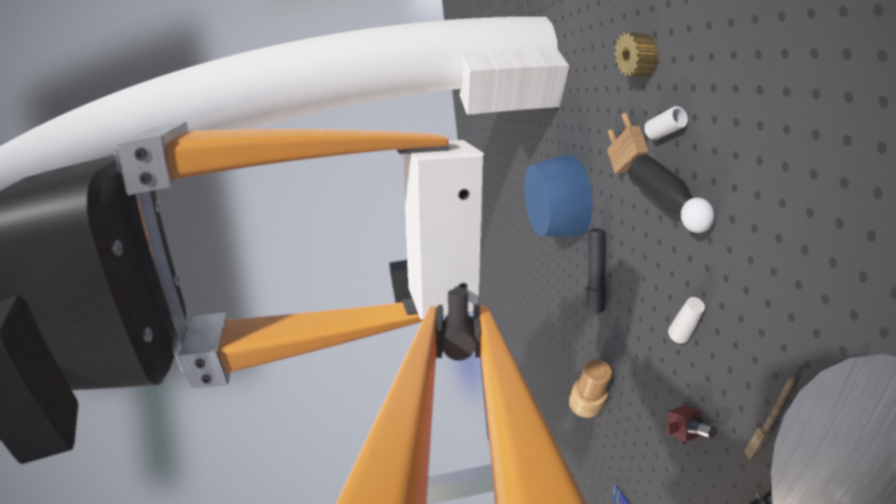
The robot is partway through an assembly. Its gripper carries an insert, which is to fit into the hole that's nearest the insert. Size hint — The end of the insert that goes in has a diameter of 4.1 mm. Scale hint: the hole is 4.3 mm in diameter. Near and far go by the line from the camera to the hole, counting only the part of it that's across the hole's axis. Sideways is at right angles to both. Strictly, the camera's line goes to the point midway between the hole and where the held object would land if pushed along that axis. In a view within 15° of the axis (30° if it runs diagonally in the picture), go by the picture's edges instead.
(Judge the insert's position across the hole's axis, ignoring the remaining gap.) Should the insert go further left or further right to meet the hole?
right
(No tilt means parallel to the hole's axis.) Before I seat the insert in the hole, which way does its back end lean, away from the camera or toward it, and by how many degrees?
Toward the camera, by 15 degrees.
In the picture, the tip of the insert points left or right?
right
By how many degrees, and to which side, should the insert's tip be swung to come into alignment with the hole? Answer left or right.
10 degrees, left
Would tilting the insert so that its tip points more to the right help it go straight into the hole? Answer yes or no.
no
